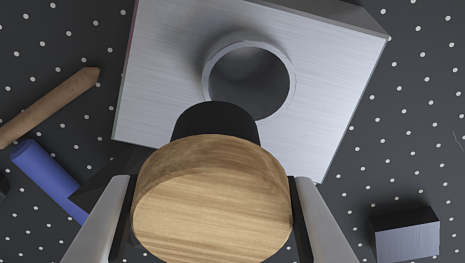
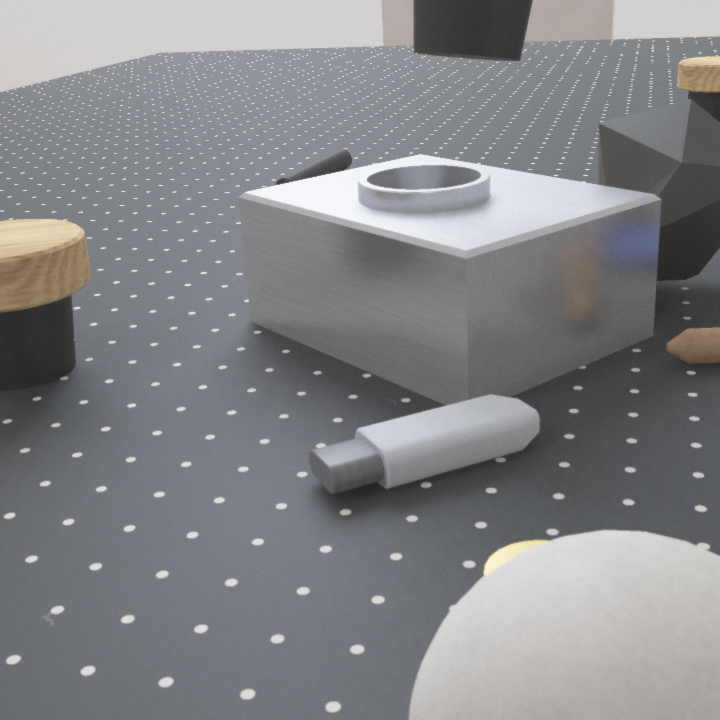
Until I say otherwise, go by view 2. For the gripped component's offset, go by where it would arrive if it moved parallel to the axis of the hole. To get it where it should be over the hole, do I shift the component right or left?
left

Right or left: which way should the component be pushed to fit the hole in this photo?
It should be pushed to the left.

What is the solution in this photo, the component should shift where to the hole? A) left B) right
A

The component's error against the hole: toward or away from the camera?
Toward

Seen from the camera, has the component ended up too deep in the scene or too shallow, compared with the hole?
Too shallow

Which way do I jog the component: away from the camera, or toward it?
away

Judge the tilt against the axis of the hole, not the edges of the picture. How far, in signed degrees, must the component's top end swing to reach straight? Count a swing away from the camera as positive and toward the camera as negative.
-7.6°

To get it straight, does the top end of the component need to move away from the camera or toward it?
Toward

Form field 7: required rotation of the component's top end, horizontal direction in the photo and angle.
Left, 6.8°

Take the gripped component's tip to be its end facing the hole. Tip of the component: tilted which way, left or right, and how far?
6.8° to the left
